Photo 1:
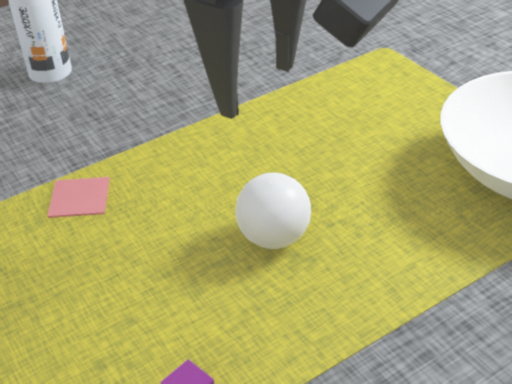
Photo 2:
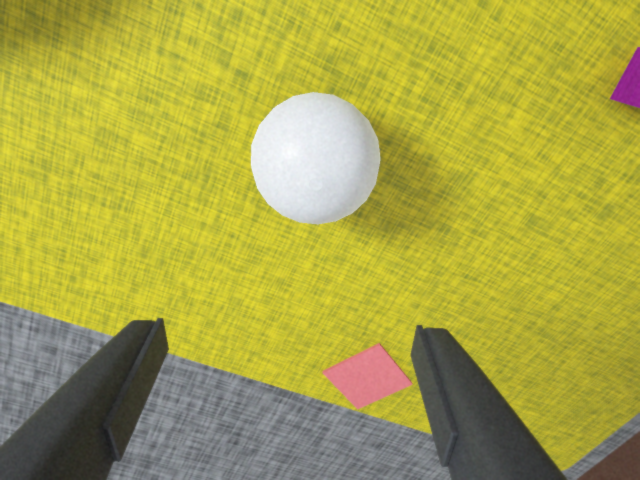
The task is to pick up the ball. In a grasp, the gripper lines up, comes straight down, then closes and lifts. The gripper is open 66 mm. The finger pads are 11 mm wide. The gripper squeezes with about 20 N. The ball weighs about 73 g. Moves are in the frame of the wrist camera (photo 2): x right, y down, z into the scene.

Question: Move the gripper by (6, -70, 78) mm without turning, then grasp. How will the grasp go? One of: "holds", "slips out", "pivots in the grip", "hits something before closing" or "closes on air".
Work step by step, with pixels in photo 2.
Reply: Open fingertips: (244, 142) and (387, 148)
Their height above the table: 36 mm
Way in: clear.
The fingers overlap it by 25 mm from their tips.
Width at the pads: 58 mm
Once gripped, the pads press on it about 15° from head-on.
Weight: about 73 g
Center of mass: (315, 160), 9 mm horizontally from the middle of where it's gripped
The pads can hold that.
Answer: holds
